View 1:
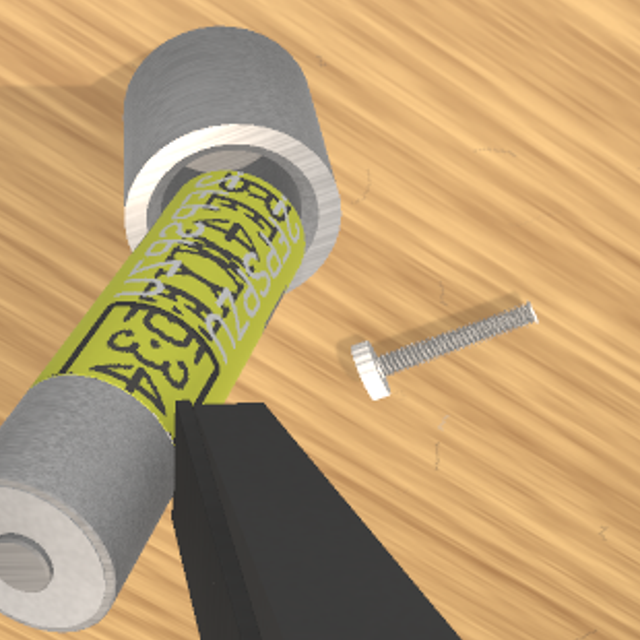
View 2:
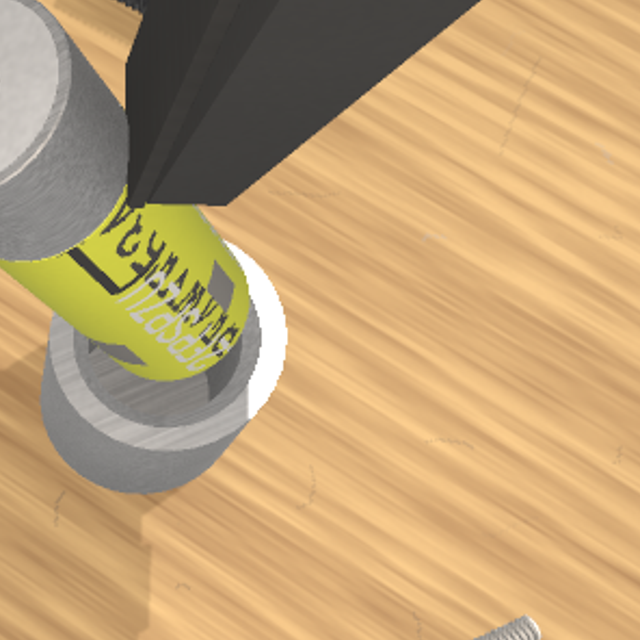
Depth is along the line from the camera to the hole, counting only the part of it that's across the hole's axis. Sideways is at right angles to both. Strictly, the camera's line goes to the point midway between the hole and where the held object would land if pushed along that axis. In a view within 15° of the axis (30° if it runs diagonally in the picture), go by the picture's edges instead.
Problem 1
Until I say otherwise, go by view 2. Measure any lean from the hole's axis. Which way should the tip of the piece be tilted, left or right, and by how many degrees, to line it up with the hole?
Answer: Left, 20 degrees
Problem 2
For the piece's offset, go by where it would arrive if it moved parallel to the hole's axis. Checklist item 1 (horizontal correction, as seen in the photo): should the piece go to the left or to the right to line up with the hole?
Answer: Right
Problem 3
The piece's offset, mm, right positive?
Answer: -1 mm
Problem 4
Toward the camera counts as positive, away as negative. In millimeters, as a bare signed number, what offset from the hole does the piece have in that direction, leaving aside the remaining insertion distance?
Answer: -2
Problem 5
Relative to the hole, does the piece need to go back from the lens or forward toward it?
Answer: Forward toward the lens, 2 mm.
